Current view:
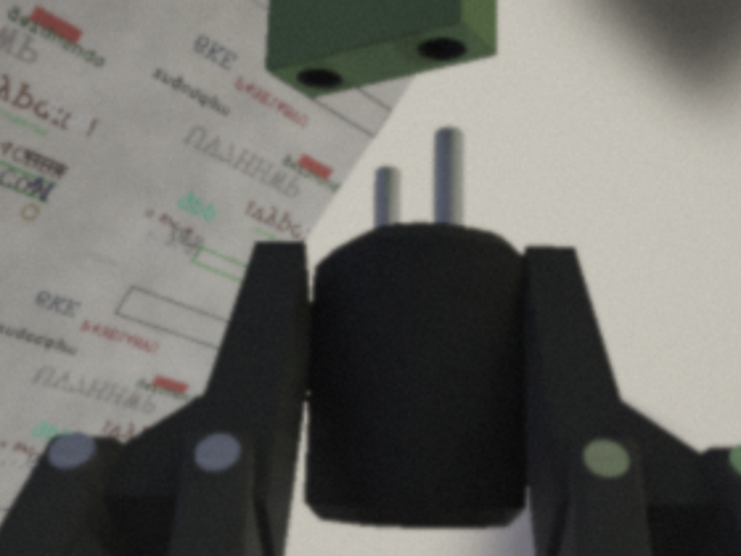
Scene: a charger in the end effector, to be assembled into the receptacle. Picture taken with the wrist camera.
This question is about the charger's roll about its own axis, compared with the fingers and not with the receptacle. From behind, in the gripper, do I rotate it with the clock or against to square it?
against
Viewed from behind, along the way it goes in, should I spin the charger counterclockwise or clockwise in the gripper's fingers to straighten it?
counterclockwise
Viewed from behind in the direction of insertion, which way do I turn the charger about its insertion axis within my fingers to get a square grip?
Anticlockwise
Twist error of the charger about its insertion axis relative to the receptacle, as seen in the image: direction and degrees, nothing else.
counterclockwise 32°
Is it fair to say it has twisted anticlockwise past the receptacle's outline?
Yes
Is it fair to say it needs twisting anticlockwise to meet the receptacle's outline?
No
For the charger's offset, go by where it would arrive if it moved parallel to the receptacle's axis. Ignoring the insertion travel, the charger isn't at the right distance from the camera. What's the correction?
Bring it closer to the camera.
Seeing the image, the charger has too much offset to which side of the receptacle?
The right
